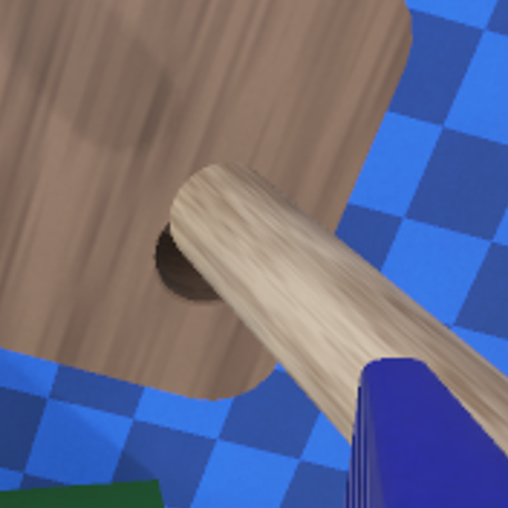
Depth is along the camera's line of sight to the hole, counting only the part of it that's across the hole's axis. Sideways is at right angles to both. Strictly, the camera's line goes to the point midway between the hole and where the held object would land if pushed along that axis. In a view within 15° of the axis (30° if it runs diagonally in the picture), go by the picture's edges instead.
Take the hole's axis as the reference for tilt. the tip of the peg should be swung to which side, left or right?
right

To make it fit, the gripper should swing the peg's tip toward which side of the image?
Right

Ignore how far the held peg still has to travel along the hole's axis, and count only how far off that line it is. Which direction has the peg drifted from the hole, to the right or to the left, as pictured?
It has drifted to the right.

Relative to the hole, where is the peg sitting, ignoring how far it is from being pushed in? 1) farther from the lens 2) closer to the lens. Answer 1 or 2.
2

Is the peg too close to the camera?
Yes.
